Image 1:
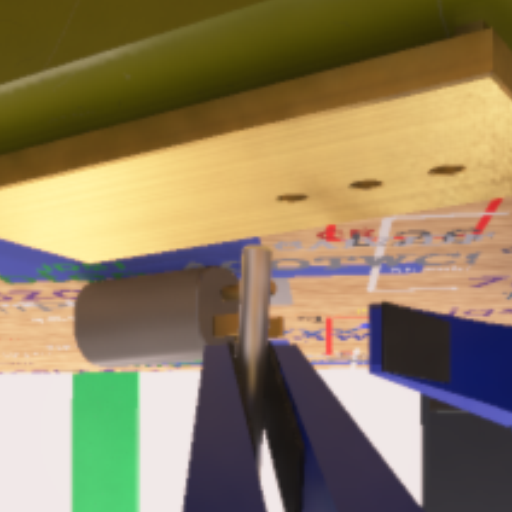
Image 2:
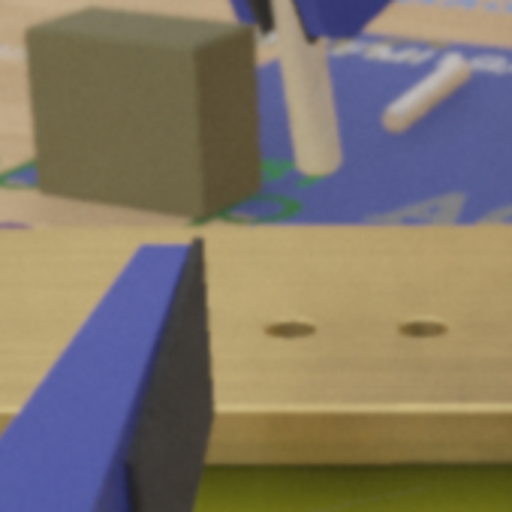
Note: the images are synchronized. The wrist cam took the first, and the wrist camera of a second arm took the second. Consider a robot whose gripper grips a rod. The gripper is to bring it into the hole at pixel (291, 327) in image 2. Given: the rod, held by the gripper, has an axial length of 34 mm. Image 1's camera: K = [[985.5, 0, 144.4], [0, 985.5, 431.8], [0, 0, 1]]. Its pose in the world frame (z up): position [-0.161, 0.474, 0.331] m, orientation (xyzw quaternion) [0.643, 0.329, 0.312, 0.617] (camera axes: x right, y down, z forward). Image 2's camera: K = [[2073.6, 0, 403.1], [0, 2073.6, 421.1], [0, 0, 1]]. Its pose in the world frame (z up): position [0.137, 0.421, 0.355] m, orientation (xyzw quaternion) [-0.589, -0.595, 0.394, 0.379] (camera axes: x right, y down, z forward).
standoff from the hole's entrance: 10.1 mm

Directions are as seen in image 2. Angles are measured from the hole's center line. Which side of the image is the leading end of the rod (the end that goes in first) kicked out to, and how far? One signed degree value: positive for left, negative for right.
-7°

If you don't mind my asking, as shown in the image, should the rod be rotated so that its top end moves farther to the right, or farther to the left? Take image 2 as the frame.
Its top end should move 7° farther to the right.
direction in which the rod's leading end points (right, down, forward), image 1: [0.04, -0.99, -0.09]
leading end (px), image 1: (257, 246)
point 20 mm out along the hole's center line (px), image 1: (293, 333)
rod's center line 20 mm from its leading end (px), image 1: (250, 394)
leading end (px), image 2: (320, 168)

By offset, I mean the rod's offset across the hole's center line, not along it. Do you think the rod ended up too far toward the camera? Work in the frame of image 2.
No

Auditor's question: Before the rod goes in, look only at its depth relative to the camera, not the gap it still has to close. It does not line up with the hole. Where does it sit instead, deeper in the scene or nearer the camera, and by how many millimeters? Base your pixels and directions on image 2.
Deeper in the scene, 14.0 mm
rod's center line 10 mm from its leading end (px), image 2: (304, 65)

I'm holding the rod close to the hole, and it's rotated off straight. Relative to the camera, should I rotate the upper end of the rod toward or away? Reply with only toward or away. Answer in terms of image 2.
away

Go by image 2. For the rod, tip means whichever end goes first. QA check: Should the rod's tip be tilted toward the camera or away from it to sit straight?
The tip should be tilted 5° toward the camera.
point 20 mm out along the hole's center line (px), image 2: (282, 103)
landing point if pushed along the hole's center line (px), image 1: (257, 172)
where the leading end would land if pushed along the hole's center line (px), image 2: (323, 272)
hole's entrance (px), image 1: (292, 198)

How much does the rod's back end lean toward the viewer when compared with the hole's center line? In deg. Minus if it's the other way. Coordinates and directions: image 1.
-8

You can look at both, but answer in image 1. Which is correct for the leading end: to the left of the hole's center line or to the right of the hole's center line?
left

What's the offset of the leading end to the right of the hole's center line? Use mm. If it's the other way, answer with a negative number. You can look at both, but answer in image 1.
-4.9
